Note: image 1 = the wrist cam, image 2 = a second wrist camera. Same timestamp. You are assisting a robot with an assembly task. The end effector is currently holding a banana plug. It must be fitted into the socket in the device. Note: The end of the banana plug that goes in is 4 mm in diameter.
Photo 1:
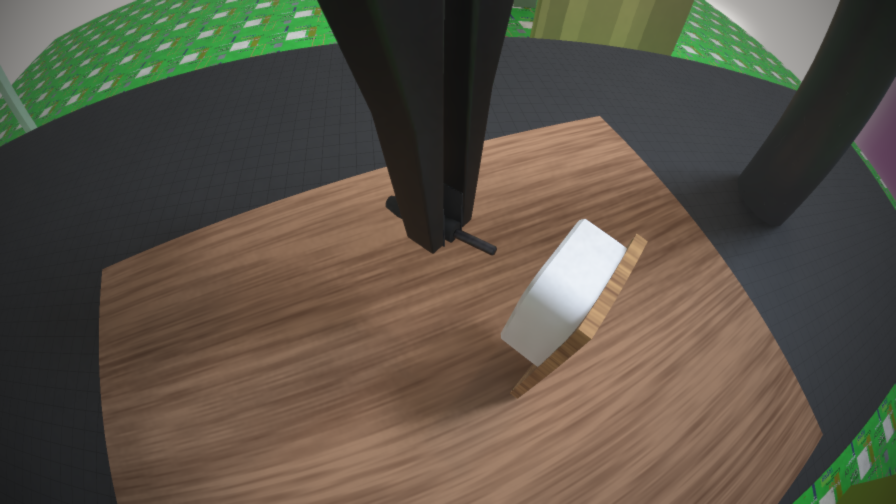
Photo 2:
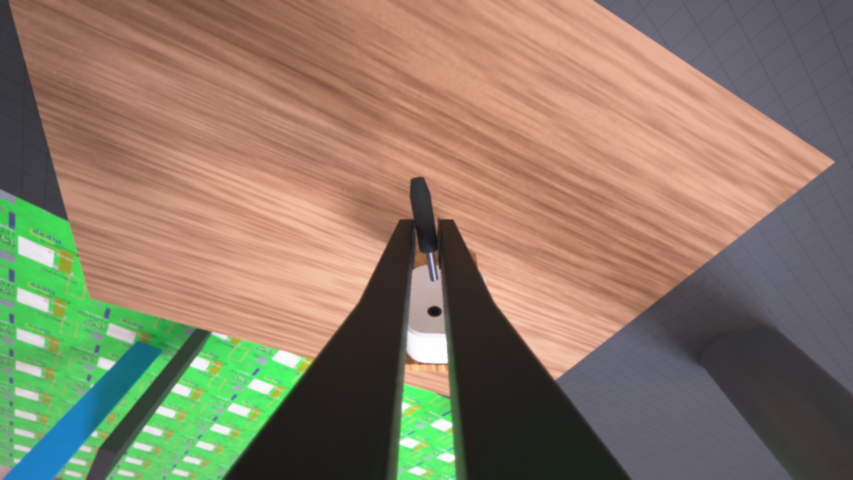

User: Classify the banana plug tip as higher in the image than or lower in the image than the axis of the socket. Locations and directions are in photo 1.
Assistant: Lower

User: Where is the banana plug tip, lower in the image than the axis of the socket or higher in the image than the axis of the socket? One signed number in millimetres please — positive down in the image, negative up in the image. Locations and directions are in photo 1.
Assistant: 1.7

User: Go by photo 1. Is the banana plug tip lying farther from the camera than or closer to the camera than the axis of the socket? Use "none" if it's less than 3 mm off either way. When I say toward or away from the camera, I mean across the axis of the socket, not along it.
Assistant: none

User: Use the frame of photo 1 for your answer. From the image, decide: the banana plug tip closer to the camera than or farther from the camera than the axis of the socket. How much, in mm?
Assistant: 1.9 mm farther

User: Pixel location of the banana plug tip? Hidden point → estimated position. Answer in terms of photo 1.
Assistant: (495, 251)

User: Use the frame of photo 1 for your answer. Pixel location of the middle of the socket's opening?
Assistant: (538, 277)

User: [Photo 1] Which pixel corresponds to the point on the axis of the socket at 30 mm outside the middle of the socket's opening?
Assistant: (475, 231)

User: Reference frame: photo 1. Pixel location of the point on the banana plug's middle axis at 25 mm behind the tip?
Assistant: (440, 225)

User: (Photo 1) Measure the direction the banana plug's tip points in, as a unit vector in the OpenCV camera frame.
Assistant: [0.84, 0.42, -0.34]

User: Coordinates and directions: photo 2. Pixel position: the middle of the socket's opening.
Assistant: (434, 311)

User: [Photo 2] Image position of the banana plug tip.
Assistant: (434, 280)

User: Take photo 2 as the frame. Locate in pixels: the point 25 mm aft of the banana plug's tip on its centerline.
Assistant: (426, 234)

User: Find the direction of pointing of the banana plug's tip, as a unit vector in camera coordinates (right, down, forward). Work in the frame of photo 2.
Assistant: [0.15, 0.87, 0.47]

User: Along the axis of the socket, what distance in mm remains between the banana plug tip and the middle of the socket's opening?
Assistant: 19.4 mm

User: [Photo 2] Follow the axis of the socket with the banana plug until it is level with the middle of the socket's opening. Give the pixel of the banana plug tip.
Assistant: (433, 307)

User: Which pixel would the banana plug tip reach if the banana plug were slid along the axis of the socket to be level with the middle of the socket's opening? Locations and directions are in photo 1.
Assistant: (536, 281)
